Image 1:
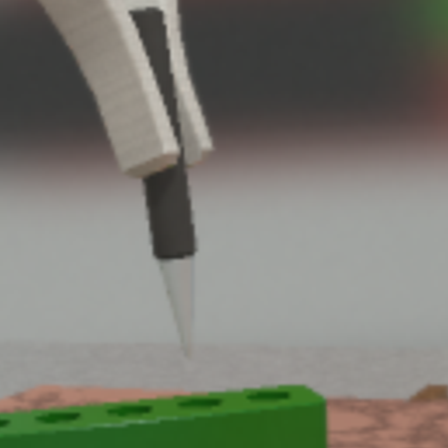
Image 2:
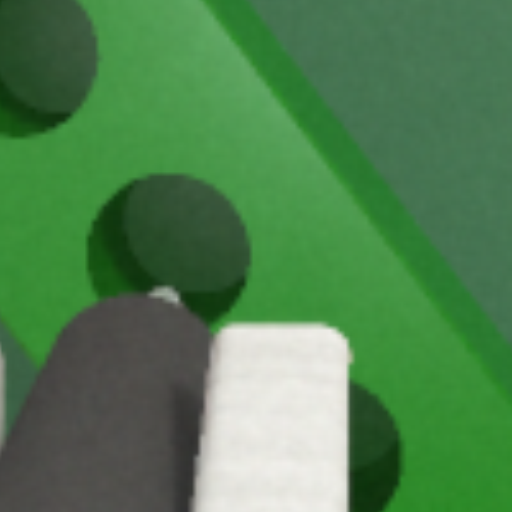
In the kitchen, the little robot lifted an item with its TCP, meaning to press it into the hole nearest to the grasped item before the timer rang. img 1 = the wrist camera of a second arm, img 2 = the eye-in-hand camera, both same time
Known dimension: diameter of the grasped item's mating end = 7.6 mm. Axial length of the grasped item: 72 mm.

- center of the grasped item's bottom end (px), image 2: (164, 300)
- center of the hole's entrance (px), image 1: (200, 403)
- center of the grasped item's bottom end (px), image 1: (189, 358)
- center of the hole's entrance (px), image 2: (168, 255)
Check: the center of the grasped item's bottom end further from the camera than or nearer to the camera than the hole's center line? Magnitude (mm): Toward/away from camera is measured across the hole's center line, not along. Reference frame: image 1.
0.0 mm
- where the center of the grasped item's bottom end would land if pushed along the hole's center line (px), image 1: (192, 403)
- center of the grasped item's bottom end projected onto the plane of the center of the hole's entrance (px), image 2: (179, 280)
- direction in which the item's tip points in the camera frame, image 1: [0.14, 0.98, 0.17]
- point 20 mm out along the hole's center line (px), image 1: (193, 307)
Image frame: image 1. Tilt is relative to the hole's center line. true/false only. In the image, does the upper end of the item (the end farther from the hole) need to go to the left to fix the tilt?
false
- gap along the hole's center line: 9.5 mm
